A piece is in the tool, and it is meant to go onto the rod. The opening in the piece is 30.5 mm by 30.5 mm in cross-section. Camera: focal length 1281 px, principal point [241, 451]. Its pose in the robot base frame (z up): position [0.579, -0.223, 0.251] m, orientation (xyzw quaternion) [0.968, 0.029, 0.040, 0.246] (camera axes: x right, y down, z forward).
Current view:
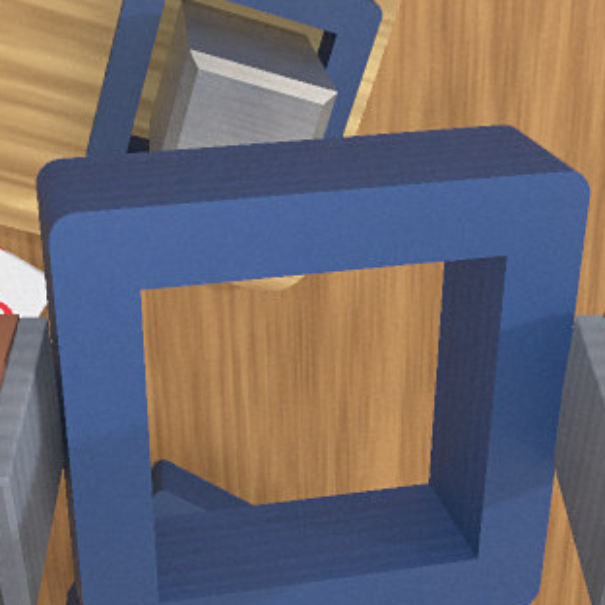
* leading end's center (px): [286, 366]
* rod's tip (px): [242, 148]
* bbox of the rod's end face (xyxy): [164, 68, 323, 224]
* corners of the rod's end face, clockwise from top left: [198, 68], [323, 104], [284, 224], [164, 192]
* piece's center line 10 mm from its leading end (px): [313, 415]
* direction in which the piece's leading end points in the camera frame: [-0.21, -0.49, 0.85]
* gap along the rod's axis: 84.7 mm
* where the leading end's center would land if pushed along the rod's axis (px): [234, 134]
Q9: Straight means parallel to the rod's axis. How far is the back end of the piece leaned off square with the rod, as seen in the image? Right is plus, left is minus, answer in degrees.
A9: 8°
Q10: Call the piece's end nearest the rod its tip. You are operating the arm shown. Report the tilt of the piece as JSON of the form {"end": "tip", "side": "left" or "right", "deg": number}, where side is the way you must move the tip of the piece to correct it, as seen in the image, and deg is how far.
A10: {"end": "tip", "side": "right", "deg": 8}
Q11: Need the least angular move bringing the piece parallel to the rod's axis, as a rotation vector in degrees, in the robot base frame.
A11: [-1, -8, 0]
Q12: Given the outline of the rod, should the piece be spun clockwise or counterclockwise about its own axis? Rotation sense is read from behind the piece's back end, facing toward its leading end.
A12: clockwise
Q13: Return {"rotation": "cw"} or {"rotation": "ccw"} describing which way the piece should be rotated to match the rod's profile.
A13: {"rotation": "cw"}
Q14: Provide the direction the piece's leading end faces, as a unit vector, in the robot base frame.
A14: [-0.15, 0.01, -0.99]
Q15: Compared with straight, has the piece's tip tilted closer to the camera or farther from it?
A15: Closer to the camera.
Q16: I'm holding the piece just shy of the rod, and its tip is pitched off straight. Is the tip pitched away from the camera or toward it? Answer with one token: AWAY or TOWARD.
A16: TOWARD
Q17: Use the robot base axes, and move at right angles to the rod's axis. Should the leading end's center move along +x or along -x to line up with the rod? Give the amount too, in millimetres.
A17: 1.5 mm +x
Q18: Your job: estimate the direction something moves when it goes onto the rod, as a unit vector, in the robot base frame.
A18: [0.00, 0.00, -1.00]
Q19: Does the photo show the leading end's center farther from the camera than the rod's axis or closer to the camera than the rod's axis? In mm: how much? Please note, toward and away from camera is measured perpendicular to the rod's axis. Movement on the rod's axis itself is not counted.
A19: 2.5 mm closer
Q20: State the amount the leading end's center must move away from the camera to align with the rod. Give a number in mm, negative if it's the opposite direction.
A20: +2.5
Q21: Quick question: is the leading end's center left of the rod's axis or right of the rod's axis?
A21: left
